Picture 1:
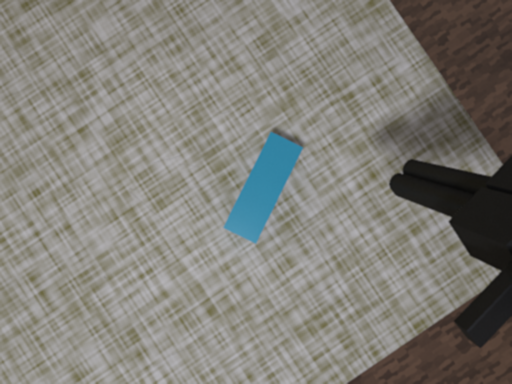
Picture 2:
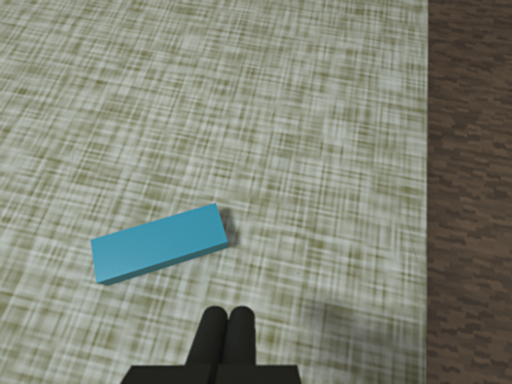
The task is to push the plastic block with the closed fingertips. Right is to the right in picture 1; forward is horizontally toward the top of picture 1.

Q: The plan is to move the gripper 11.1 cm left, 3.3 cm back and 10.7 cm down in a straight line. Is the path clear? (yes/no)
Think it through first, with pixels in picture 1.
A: Path of the gripper's tip: (403, 177) to (240, 218)
Height above the table: 11.6 cm to 0.9 cm
After 13.5 cm, a finger hits the plastic block at (265, 214).
Answer: no
